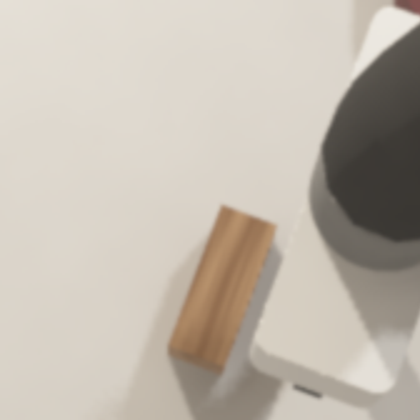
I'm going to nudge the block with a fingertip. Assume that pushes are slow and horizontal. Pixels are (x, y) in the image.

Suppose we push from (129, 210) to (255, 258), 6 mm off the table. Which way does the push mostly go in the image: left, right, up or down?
right

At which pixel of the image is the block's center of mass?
(221, 291)

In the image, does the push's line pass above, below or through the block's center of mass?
Above it

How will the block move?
It slides, and turns clockwise by about 40° (seen from above).
